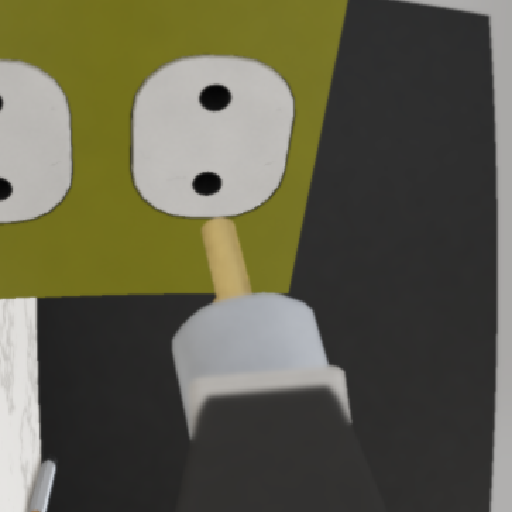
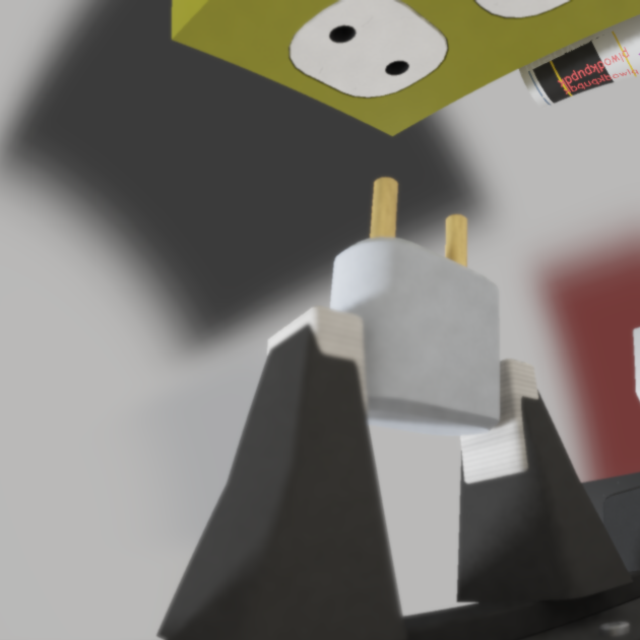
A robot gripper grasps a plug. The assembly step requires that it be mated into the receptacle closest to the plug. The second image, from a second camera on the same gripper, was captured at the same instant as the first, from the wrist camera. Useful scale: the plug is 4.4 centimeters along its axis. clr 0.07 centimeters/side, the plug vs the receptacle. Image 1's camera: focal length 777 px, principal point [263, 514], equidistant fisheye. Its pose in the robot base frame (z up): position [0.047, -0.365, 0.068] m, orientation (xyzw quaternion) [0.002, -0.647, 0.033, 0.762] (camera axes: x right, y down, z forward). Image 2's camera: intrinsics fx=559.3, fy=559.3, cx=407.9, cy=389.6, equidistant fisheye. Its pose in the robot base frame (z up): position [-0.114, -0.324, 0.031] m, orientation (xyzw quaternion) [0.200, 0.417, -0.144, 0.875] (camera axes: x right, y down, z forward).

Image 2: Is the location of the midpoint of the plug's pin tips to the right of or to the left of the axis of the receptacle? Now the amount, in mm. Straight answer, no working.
2.8 mm right
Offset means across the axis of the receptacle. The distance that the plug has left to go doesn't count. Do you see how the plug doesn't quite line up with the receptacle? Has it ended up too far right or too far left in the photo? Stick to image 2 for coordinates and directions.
It's ended up too far right.
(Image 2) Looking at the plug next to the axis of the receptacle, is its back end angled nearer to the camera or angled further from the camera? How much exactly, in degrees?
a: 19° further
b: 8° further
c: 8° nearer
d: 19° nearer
c
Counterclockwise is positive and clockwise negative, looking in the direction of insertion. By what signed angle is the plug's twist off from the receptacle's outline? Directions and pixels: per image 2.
+11°
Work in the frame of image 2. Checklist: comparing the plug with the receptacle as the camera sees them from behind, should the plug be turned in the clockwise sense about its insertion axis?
Yes
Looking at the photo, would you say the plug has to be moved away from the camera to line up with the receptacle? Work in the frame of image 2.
No
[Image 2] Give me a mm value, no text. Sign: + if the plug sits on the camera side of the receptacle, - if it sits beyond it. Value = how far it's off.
-2.1
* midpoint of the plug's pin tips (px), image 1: [222, 264]
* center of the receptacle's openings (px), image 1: [211, 142]
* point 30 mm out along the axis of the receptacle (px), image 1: [224, 244]
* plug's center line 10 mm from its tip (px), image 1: [236, 322]
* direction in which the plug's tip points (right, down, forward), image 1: [-0.22, -0.94, 0.26]
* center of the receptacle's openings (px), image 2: [371, 51]
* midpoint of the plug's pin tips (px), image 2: [423, 200]
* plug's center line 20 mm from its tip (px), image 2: [420, 294]
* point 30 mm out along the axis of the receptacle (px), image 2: [399, 161]
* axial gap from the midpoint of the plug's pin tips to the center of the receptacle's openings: 38.6 mm
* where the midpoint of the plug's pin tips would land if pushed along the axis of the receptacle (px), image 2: [385, 54]
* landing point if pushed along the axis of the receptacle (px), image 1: [204, 127]
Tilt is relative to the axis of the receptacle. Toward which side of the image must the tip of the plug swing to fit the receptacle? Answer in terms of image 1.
Right
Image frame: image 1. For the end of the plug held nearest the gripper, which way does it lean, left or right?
right
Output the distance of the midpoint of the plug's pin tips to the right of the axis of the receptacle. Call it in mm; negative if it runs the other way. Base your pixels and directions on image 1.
-0.7
